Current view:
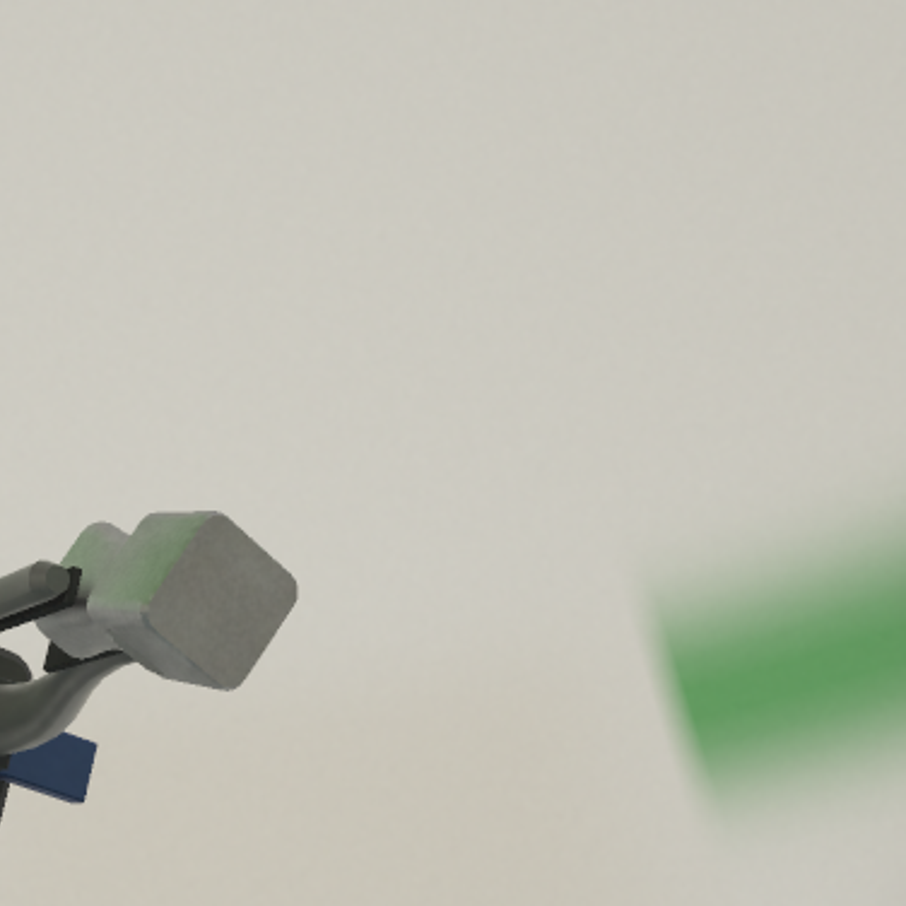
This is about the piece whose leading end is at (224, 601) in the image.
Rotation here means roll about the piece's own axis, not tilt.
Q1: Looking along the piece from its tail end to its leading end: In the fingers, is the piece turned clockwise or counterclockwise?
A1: counterclockwise

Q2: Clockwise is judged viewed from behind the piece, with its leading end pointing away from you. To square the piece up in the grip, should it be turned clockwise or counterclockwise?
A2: clockwise
